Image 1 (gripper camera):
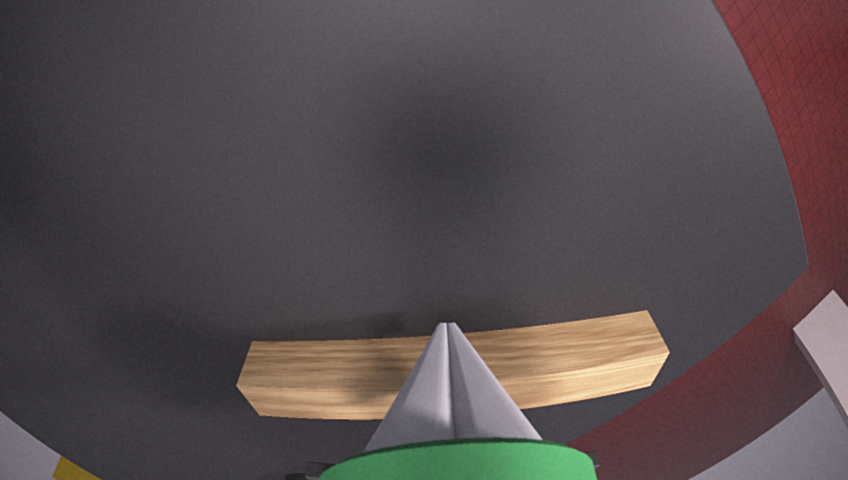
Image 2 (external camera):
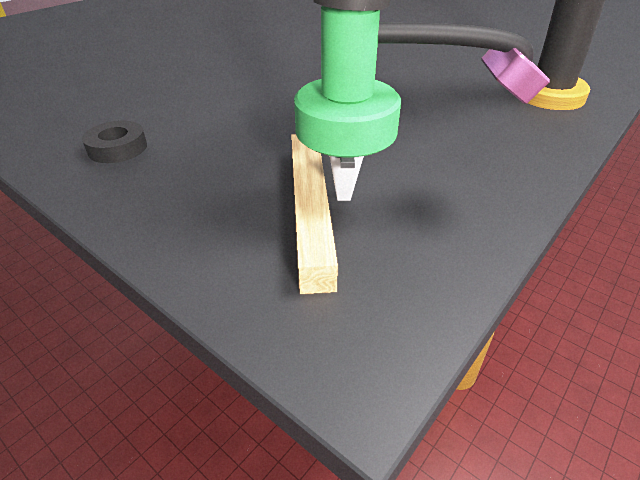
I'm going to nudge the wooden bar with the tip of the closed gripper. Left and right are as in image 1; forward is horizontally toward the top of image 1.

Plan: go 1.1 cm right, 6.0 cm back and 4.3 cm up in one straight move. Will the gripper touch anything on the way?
Yes.
